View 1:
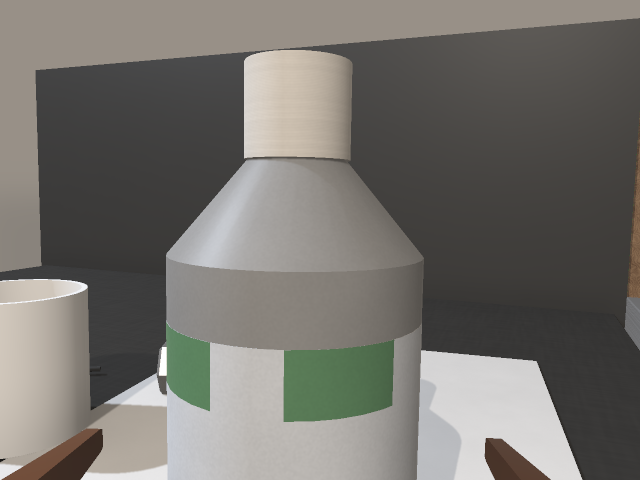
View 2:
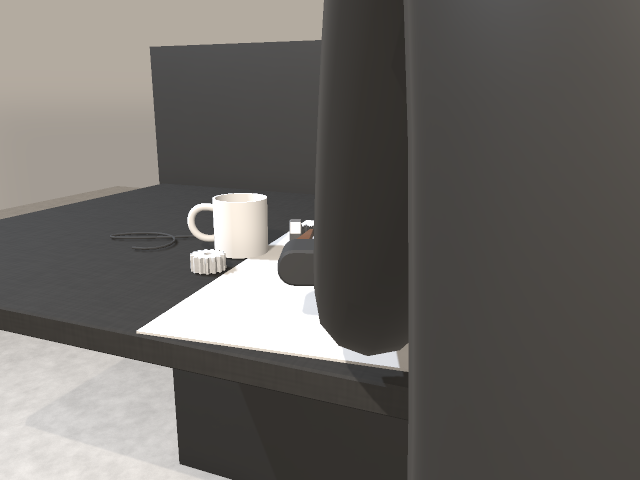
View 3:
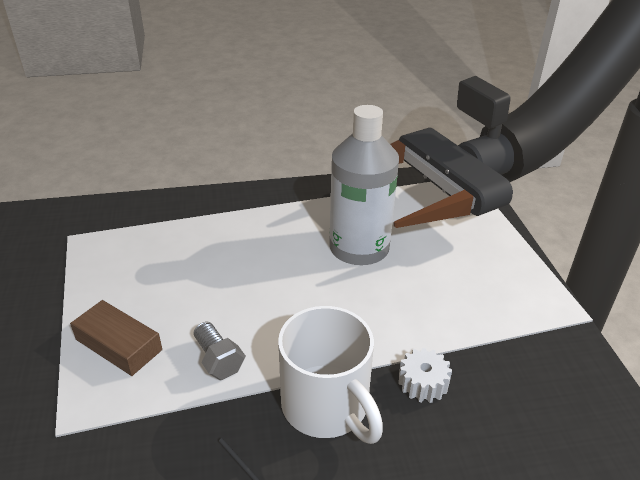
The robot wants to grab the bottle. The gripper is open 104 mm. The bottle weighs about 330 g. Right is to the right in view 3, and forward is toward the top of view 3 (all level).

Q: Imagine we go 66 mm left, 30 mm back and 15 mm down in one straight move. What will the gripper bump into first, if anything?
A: The bottle
